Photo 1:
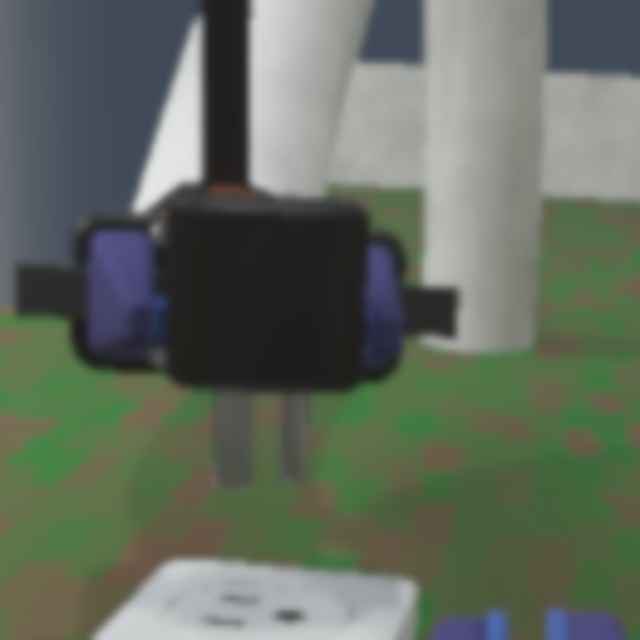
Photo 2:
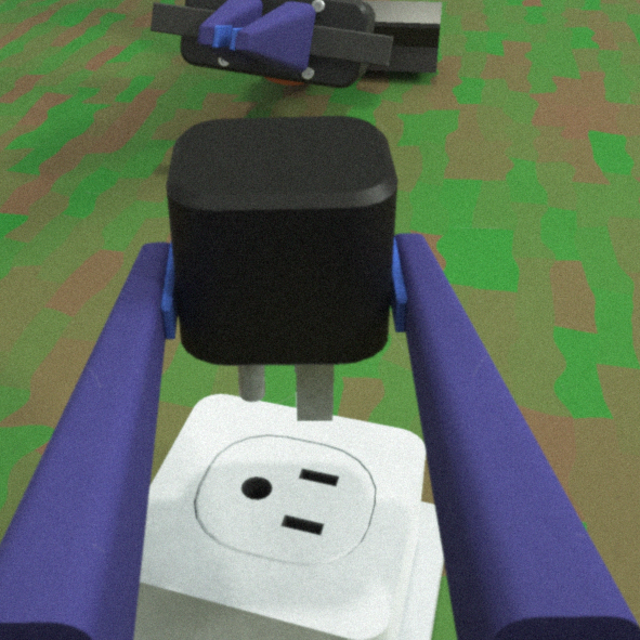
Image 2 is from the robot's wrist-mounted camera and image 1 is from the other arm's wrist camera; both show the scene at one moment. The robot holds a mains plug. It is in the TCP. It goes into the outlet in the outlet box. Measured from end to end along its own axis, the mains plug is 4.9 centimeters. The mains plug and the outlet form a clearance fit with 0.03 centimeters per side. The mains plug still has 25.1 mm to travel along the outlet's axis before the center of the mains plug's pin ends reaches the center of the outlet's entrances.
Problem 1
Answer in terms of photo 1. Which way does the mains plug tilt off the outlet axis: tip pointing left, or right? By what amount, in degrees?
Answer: 0°
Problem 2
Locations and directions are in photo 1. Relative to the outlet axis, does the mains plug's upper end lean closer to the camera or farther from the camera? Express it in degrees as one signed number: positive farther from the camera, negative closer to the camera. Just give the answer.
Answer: 2
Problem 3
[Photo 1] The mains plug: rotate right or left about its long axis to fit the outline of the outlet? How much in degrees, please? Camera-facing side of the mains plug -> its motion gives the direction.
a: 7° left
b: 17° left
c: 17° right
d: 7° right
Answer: b
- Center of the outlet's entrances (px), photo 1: (258, 613)
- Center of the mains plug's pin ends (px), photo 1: (260, 480)
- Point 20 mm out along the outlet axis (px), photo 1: (260, 508)
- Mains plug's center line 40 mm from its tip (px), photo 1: (265, 252)
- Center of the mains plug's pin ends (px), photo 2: (284, 395)
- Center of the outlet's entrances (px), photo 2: (285, 494)
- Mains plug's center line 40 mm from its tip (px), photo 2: (281, 204)
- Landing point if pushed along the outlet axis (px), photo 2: (285, 495)
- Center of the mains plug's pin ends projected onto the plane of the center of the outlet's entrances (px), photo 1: (258, 612)
